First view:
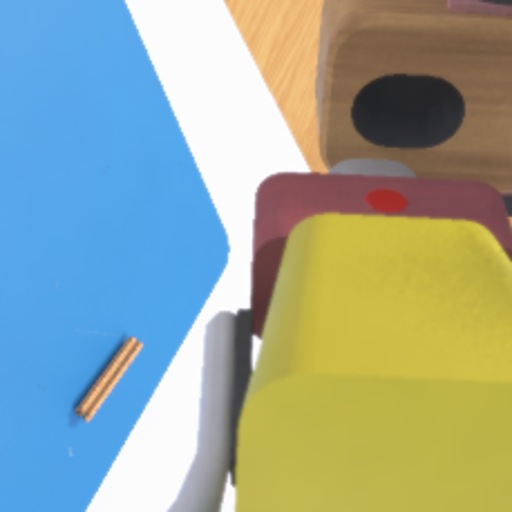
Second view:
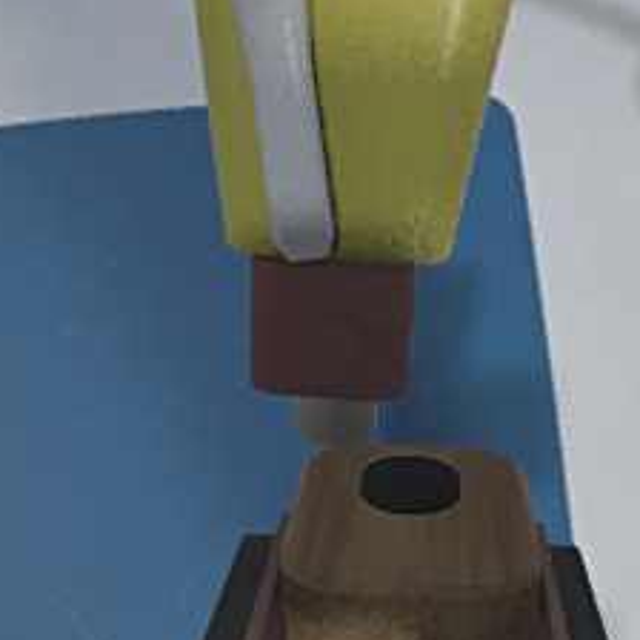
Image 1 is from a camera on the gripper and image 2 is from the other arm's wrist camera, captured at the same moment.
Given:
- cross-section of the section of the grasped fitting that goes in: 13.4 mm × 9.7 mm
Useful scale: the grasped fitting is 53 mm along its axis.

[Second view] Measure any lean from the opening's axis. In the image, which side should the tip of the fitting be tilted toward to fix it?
Right
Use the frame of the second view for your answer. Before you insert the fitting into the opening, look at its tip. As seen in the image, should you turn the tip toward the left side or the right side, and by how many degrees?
The right side, 2.1 degrees
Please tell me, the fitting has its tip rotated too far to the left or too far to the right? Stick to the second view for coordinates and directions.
Too far to the left.
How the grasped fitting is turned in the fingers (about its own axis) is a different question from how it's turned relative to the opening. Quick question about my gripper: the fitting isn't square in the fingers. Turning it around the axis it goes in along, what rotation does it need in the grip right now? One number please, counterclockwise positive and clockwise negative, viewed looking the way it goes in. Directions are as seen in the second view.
2.2°
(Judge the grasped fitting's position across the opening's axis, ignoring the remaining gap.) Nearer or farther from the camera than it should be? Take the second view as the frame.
farther
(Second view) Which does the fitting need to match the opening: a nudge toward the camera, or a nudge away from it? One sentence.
It needs a nudge toward the camera.
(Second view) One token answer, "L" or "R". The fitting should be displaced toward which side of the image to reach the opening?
R
